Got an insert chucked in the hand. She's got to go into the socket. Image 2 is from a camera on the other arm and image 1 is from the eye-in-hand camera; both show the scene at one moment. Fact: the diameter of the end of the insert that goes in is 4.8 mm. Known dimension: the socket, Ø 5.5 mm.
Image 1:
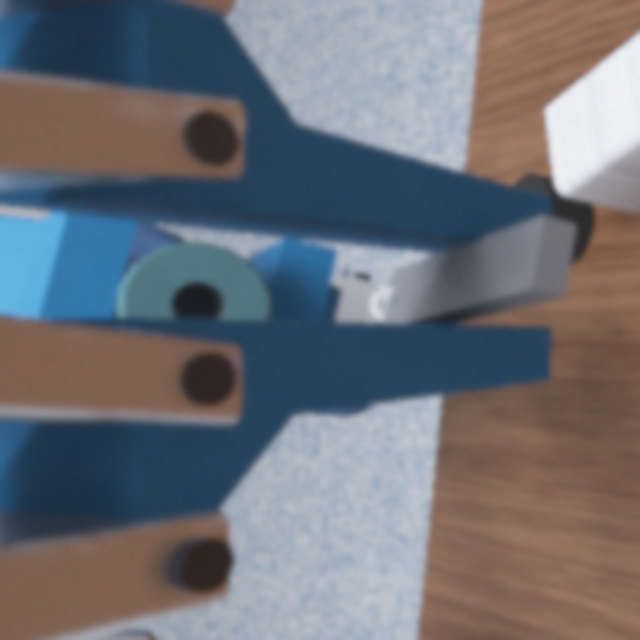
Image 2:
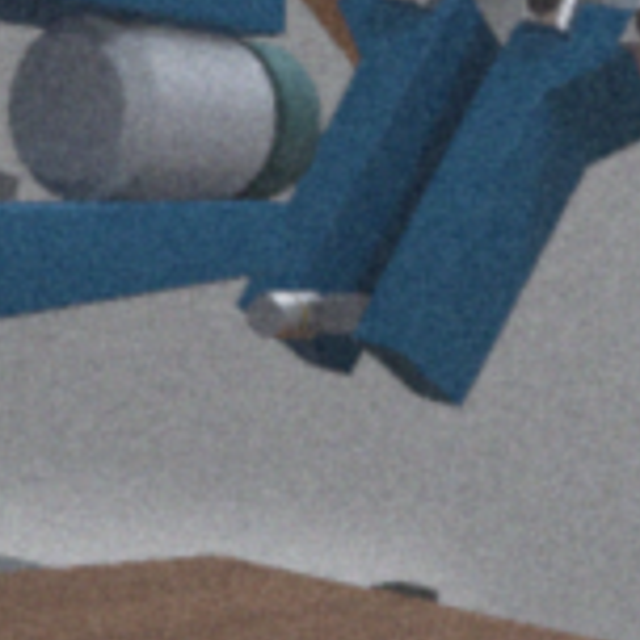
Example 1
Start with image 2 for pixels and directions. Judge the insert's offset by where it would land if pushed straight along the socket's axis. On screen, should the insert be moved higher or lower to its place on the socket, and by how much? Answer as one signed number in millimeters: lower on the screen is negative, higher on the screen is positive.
+20.2 mm
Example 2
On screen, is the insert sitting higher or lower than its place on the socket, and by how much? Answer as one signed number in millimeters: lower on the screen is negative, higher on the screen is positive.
-20.2 mm
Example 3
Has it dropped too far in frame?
Yes
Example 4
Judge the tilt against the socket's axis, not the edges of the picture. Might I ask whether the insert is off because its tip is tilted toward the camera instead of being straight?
Yes
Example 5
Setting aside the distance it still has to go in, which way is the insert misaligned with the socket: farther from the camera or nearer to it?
Farther
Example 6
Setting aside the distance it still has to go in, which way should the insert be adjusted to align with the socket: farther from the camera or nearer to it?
Nearer
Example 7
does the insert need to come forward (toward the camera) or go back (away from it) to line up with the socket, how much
forward, 4.5 mm
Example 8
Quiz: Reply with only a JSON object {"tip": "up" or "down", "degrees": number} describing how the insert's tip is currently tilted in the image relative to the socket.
{"tip": "up", "degrees": 3}
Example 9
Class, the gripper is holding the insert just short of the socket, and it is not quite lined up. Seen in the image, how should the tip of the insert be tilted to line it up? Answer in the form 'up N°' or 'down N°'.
down 3°
